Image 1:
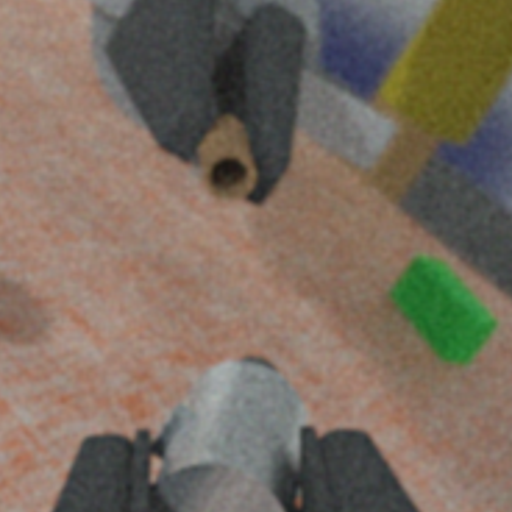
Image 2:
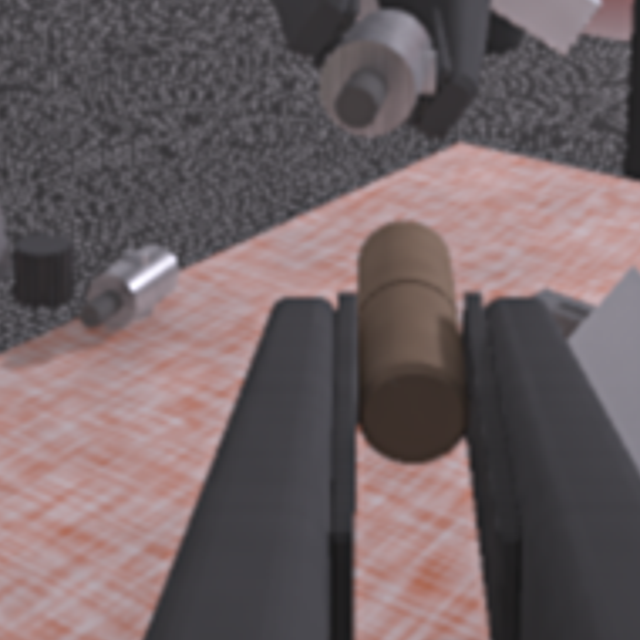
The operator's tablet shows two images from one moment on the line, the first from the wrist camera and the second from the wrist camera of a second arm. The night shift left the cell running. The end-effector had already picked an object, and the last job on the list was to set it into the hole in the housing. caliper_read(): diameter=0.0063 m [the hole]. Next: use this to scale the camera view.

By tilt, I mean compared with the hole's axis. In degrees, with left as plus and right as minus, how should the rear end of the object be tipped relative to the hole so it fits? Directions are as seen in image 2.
+9.0°
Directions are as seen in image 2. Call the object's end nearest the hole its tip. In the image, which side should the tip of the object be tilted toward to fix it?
Right
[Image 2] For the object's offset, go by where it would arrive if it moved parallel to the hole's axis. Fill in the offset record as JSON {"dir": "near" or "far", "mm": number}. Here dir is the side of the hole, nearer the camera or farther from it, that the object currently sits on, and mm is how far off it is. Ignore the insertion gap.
{"dir": "far", "mm": 6.5}
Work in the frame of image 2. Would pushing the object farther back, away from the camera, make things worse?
Yes
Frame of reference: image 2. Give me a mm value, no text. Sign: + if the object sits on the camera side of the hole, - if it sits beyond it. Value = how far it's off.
-6.5
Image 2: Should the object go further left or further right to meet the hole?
right
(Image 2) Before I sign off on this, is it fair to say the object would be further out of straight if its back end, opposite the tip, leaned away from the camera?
Yes
